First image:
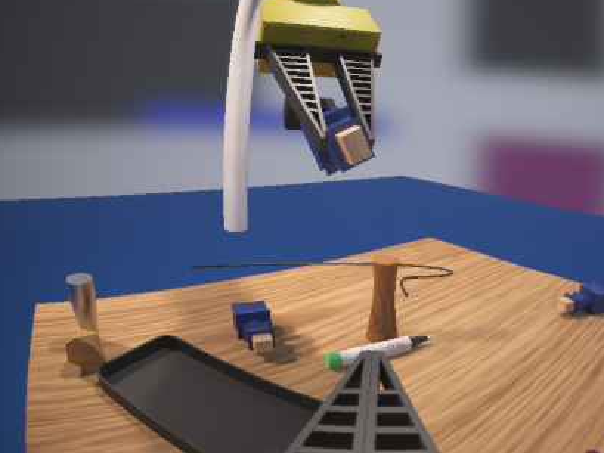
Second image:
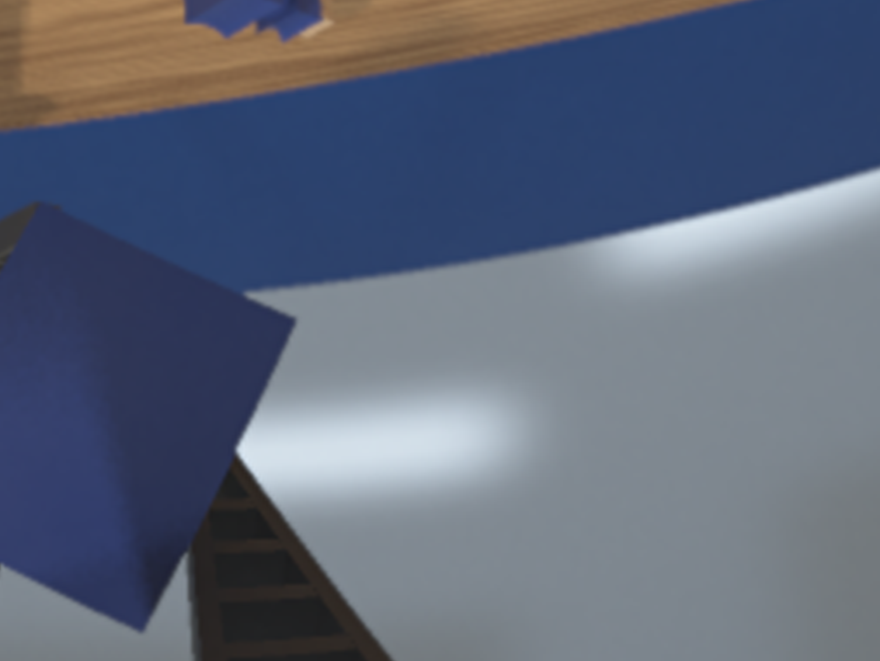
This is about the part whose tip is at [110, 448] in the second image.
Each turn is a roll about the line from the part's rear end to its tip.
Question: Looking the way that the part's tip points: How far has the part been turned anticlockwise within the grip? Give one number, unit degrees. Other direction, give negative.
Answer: -27
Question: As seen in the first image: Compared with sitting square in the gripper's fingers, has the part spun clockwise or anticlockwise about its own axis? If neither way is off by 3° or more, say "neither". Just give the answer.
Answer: anticlockwise
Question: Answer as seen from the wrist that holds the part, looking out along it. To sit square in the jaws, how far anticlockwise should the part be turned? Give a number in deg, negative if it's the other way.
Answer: 27
